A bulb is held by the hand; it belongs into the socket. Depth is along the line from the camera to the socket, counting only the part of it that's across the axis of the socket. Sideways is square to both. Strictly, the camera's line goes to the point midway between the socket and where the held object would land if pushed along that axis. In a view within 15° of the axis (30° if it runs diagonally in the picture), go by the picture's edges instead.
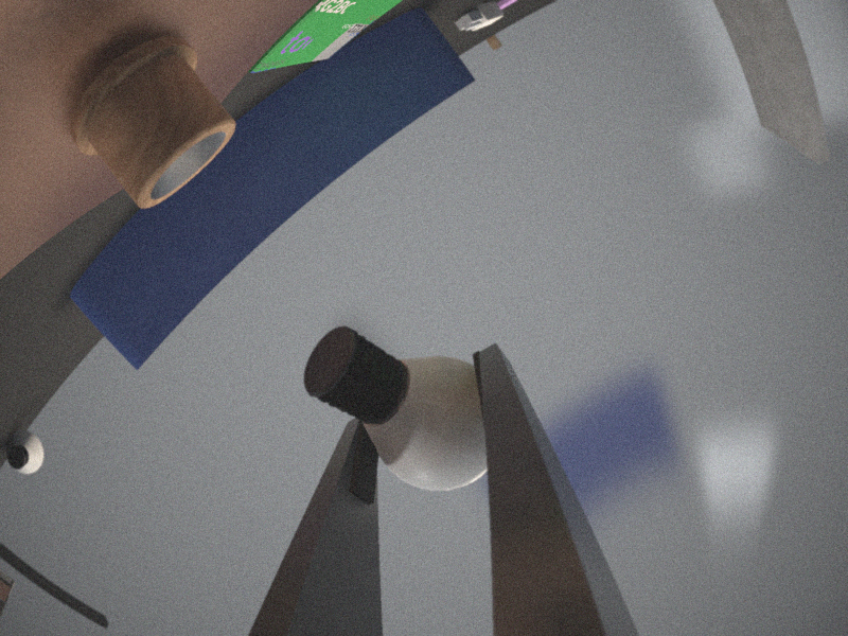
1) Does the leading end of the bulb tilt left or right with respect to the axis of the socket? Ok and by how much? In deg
12° left
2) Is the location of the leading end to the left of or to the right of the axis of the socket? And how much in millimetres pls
4.1 mm left
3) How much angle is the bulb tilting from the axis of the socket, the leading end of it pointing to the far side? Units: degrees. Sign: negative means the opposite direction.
-9
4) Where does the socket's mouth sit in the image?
[188, 165]
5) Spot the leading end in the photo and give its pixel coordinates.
[325, 358]
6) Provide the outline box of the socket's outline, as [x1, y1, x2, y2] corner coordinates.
[150, 131, 225, 199]
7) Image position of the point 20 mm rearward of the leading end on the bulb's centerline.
[403, 403]
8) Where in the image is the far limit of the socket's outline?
[193, 174]
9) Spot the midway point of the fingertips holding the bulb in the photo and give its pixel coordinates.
[424, 391]
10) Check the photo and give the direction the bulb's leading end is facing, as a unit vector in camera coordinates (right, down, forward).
[-0.64, -0.51, -0.58]
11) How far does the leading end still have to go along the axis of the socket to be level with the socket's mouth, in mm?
39.4 mm
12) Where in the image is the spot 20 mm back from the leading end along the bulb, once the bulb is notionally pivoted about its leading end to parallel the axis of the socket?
[396, 427]
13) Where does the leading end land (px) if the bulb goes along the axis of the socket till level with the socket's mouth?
[167, 182]
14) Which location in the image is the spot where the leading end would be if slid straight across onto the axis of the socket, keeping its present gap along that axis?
[341, 341]
